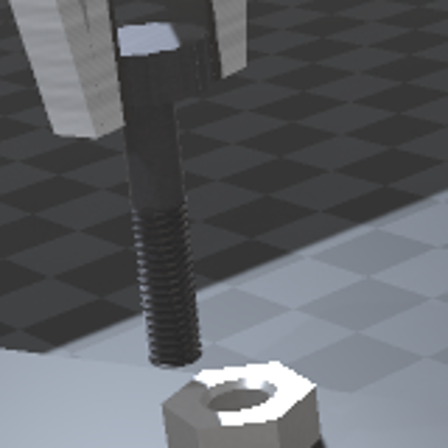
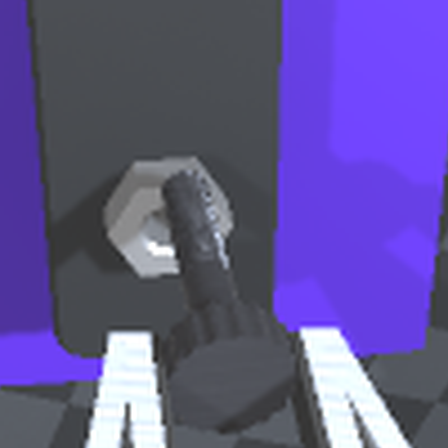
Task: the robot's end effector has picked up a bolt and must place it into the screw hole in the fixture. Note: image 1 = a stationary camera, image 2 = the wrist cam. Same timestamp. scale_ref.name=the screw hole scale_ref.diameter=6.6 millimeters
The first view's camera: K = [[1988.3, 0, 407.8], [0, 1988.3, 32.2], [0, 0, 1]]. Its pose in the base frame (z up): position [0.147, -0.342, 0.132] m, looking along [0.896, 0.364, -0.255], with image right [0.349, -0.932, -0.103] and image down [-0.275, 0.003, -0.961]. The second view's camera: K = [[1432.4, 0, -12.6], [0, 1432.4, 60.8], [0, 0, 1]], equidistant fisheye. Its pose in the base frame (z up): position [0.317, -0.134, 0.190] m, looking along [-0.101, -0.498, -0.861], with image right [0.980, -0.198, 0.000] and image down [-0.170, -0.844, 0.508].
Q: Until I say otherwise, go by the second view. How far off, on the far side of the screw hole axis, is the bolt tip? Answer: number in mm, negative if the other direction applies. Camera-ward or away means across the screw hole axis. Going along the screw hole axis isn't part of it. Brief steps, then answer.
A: The second view: leading end at [183, 188], screw hole at [170, 231]
The first view: leading end at [175, 358], screw hole at [238, 394]
Let g be the gap along the axis, d the offset away from the second view's camera, and s the offset to the right in the second view
s ≈ 2.7 mm
In the second view it looks -5.0 mm out along the axis: 0.62 g + 0.79 d - 0.01 s = -5.0
In the first view it looks 4.9 mm out along the axis: 0.91 g - 0.19 d + 0.37 s = 4.9
Solving: g = 2.6 mm, d = -8.3 mm
=> -8.3

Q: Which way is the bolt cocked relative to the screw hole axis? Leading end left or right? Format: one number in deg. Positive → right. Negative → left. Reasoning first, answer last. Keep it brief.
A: Leading end at [183, 188]
30 mm back along its center line: [224, 350]
If it were straight, that would be at [214, 349]
The difference has a component of 9.2 px right
At about 9.26 px/mm, that's 9.2 / 9.26 = 1.0 mm
Its back end leans asin(1.0 / 30) = 2° that way, so its leading end points left
=> -2

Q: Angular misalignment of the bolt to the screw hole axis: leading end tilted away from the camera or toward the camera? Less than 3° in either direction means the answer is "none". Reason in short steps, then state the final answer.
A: If it were straight, the bolt would be seen about 36° from end-on
It's seen about 37° from end-on
Its back end leans 37 - 36 = 1° away from the camera, so its leading end points toward the camera
=> none
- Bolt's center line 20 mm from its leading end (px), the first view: [156, 181]
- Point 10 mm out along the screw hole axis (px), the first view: [226, 306]
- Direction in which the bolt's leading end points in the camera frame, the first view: [0.08, 0.97, 0.23]
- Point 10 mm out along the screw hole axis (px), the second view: [178, 279]
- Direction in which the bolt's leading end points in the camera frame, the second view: [-0.04, -0.51, 0.86]
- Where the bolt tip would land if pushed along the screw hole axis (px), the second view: [181, 176]
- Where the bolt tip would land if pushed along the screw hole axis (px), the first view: [179, 379]

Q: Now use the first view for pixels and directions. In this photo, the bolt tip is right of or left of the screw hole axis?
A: Left
